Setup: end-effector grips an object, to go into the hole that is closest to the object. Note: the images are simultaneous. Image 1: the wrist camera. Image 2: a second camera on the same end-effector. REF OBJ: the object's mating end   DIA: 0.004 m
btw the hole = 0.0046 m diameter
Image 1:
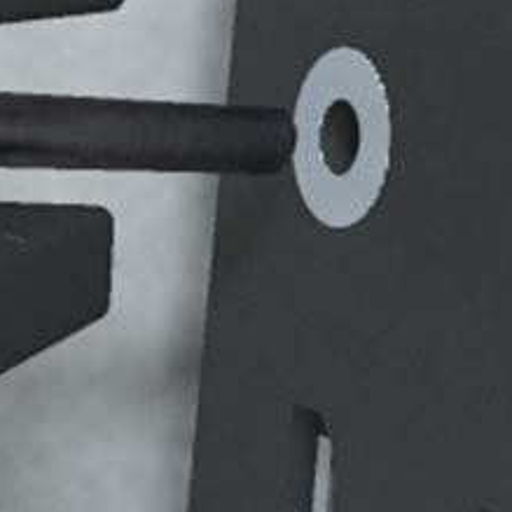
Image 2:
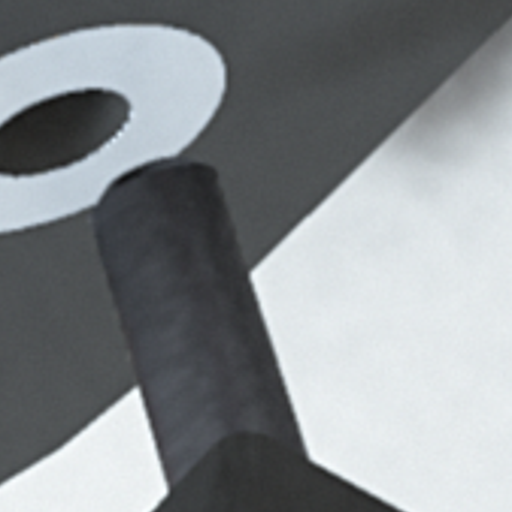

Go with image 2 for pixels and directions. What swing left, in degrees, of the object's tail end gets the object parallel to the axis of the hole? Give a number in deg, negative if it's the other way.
-2
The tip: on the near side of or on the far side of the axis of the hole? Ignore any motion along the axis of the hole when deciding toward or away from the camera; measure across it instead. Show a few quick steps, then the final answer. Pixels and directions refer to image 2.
Image 2: tip at (148,178), hole at (56,132)
Image 1: tip at (286,141), hole at (340,136)
Let g be the gap along the axis, d the offset away from image 2's camera, and s the offset to the right in image 2
s ≈ 2.1 mm
In image 2 it looks 2.3 mm out along the axis: 0.88 g + 0.48 d - 0.01 s = 2.3
In image 1 it looks 0.1 mm across the axis (down is positive): -0.83 d + 0.56 s = 0.1
Solving: g = 1.9 mm, d = 1.3 mm
Answer: far side
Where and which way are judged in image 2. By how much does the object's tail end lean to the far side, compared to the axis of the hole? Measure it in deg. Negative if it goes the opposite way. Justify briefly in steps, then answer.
If it were straight, the object would be seen about 63° from end-on
It's seen about 69° from end-on
Its tail end leans 69 - 63 = 6° to the far side, so its tip points to the near side
Answer: 6
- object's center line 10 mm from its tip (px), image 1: (101,133)
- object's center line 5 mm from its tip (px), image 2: (195,332)
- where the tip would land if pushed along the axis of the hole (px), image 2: (130,125)
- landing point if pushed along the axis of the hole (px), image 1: (317,139)
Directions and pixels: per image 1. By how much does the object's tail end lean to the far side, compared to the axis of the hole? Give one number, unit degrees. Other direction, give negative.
2
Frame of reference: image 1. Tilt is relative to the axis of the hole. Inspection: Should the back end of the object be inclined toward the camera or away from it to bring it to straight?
The back end should be inclined 2° toward the camera.
